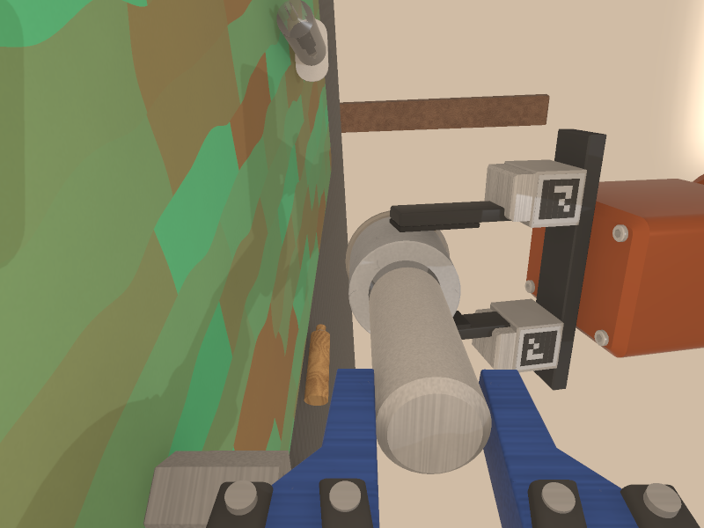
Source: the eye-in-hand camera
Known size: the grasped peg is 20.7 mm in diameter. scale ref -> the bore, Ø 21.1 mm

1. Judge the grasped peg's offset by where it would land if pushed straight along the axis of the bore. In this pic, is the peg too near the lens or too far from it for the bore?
Too near

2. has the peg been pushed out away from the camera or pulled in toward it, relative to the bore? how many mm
pulled in toward the camera, 1.0 mm
